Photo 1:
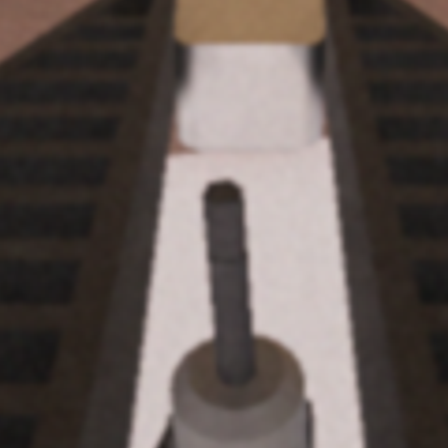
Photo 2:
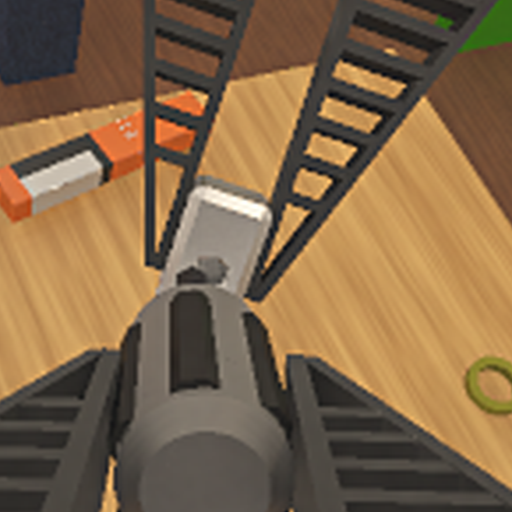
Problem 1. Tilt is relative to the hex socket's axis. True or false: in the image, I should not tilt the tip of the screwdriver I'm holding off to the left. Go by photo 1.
True

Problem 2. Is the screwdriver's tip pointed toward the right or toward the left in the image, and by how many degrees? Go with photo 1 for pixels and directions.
Toward the left, 2.6°

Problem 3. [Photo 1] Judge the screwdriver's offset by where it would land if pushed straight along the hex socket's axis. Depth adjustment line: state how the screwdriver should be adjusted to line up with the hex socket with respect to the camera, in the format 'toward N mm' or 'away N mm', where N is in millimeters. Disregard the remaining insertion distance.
away 1.3 mm

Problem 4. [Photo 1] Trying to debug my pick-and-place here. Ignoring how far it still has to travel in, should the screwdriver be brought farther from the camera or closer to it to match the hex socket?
Farther

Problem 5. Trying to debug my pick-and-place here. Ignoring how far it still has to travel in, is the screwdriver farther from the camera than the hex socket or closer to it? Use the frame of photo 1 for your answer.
Closer

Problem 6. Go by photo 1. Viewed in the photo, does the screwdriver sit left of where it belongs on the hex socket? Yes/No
Yes

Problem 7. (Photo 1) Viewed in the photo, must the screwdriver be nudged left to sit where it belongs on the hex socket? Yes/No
No
